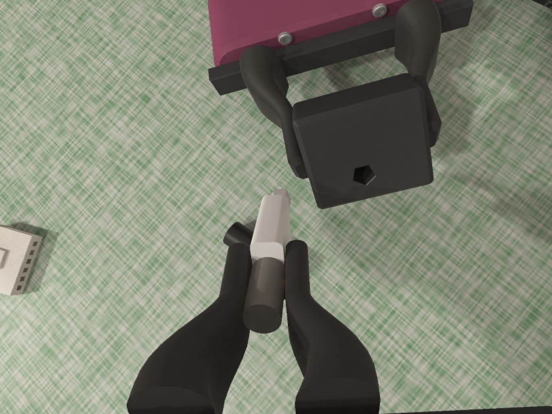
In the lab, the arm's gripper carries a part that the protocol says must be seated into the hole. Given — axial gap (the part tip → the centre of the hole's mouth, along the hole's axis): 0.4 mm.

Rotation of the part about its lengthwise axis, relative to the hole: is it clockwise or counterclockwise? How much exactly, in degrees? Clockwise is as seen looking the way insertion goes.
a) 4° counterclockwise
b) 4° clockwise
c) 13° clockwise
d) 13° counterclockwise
c
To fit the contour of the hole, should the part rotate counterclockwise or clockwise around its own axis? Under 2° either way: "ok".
counterclockwise
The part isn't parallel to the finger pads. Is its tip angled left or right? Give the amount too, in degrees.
right, 4°
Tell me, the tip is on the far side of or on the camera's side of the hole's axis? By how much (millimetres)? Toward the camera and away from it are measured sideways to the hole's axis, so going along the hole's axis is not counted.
far side, 3 mm
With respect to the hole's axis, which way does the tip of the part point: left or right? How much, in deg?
right, 4°
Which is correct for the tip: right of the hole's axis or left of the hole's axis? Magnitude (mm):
left, 26 mm
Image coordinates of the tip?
(280, 195)
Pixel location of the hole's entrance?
(363, 175)
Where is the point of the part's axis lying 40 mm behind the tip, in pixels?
(266, 291)
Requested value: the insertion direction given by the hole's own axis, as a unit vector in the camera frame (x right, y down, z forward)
[-0.02, -0.52, 0.85]
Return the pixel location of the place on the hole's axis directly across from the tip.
(363, 176)
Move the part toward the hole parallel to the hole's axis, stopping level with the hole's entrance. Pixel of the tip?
(280, 195)
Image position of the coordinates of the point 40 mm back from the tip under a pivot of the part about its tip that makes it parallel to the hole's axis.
(276, 289)
